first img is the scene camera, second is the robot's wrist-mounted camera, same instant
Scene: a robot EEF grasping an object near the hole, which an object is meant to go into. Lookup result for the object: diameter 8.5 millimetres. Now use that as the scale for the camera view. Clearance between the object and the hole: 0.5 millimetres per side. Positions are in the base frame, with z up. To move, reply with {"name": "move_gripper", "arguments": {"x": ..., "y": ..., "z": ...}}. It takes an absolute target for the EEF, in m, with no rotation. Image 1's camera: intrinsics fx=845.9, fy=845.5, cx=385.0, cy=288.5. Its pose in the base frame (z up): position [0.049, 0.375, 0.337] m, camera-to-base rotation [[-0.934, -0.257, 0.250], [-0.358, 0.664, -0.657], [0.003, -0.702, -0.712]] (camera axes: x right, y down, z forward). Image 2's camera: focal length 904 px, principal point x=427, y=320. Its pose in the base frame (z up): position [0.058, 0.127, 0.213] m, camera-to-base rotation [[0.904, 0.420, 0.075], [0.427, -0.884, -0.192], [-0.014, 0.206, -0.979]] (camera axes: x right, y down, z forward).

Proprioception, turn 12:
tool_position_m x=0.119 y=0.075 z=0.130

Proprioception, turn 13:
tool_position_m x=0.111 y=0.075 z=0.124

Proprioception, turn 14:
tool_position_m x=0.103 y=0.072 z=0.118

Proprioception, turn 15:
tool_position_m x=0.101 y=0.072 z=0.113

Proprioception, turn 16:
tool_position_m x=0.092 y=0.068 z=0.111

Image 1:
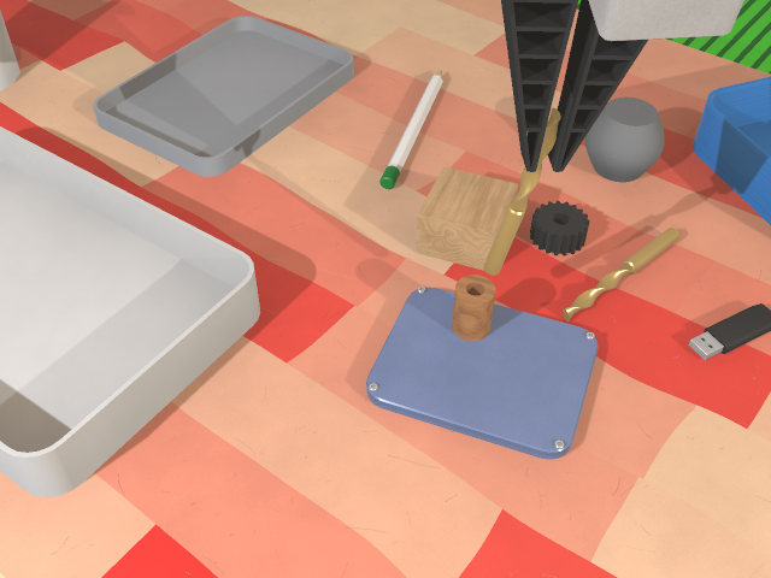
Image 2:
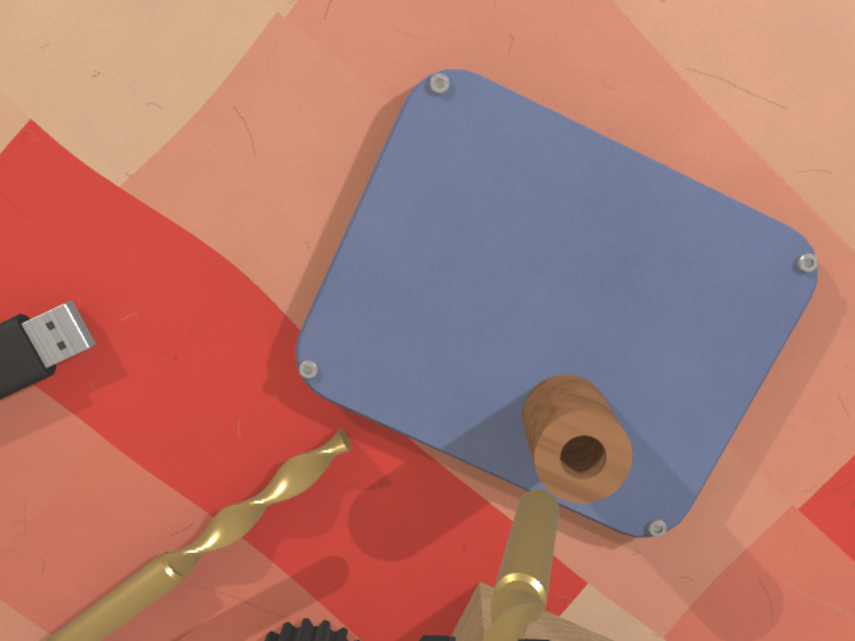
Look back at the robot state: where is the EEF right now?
x=0.092 y=0.068 z=0.111

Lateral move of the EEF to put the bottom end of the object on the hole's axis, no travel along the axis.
{"name": "move_gripper", "arguments": {"x": 0.096, "y": 0.081, "z": 0.111}}
